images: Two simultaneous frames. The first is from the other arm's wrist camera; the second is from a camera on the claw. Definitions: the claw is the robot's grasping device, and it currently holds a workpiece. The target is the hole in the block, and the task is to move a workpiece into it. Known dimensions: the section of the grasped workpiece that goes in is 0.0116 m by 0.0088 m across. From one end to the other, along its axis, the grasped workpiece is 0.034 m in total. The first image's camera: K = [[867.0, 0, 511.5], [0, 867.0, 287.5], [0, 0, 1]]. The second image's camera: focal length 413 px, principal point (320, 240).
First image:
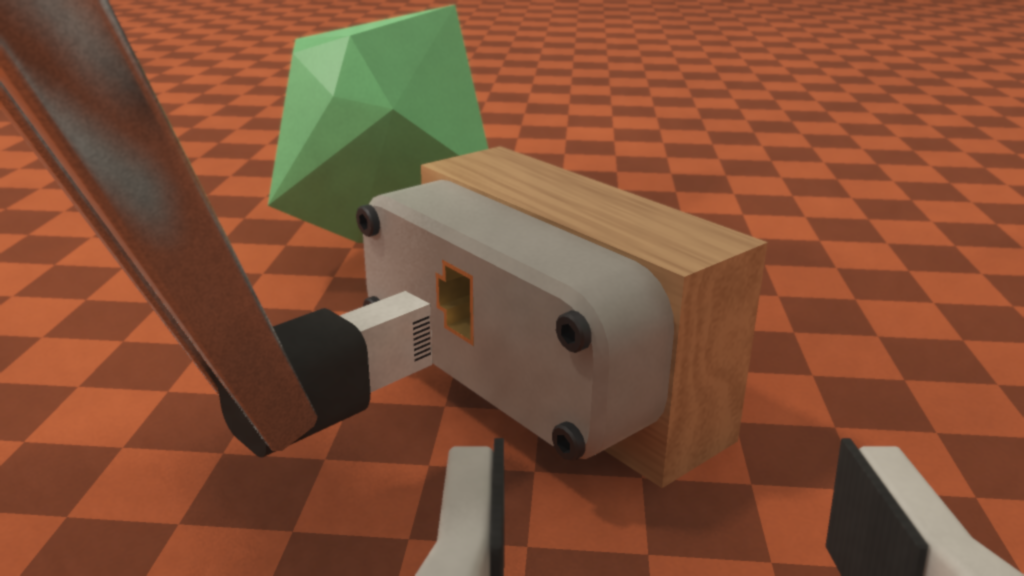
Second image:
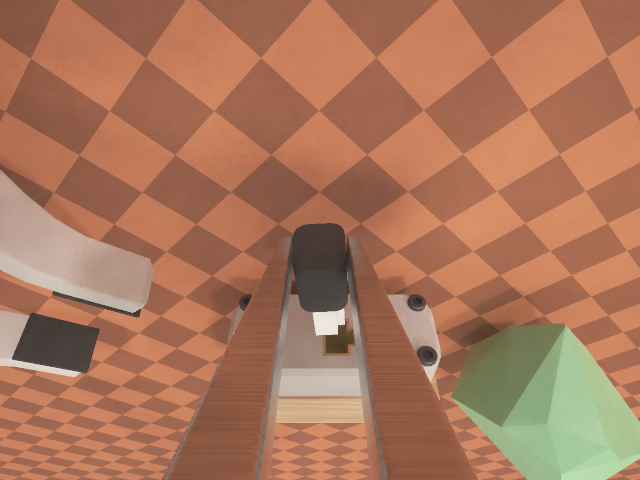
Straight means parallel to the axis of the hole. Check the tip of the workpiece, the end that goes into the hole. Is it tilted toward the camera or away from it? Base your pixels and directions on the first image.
Away from it

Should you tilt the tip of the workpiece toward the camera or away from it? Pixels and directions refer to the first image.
toward

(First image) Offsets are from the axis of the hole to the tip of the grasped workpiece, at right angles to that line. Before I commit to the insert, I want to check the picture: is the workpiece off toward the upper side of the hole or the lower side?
It's off toward the lower side in the picture.

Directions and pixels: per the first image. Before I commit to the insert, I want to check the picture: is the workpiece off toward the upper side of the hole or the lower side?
It's off toward the lower side in the picture.

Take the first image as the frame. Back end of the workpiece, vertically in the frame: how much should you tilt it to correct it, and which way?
2°, up

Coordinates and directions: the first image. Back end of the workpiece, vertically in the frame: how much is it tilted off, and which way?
2°, down

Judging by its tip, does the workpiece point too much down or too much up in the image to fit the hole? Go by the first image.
up

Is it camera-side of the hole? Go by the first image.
Yes.

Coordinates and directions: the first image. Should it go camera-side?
No.
